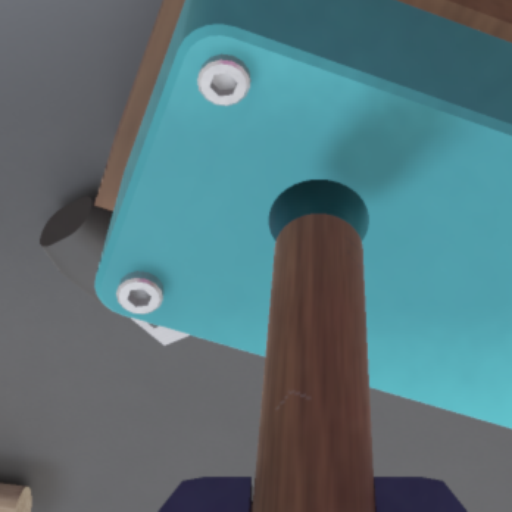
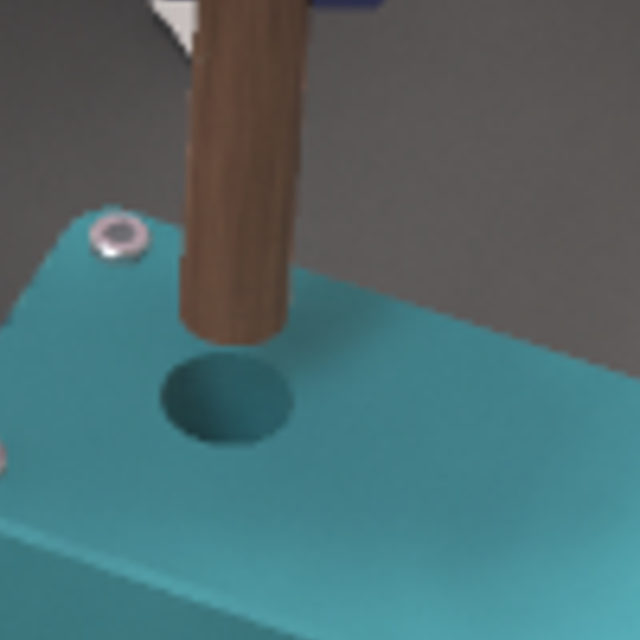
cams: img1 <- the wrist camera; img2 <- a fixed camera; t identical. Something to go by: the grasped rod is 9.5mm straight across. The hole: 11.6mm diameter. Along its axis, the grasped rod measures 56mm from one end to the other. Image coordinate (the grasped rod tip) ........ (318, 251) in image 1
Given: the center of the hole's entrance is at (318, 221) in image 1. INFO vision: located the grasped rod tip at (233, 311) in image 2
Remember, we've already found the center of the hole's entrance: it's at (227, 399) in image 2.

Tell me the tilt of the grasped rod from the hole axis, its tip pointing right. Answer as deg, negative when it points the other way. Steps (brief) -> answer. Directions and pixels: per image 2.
Tip at (233, 311)
30 mm back along its center line: (251, 27)
If it were straight, that would be at (257, 44)
The difference has a component of 6.8 px left
At about 12.25 px/mm, that's 6.8 / 12.25 = 0.6 mm
Its tail end leans asin(0.6 / 30) = 1° that way, so its tip points right
So: +1
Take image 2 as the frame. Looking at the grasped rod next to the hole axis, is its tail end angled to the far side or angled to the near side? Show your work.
If it were straight, the grasped rod would be seen about 47° from end-on
It's seen about 51° from end-on
Its tail end leans 51 - 47 = 4° to the far side, so its tip points to the near side
So: far side
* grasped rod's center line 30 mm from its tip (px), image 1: (314, 450)
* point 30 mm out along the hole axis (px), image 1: (320, 413)
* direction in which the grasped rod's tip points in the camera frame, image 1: [0.02, -0.47, 0.88]
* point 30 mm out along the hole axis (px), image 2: (250, 139)
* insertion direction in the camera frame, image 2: [-0.08, 0.72, 0.69]
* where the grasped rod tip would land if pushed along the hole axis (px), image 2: (227, 382)
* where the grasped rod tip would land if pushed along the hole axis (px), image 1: (318, 206)
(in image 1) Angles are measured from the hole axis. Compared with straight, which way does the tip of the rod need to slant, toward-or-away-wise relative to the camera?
Toward the camera
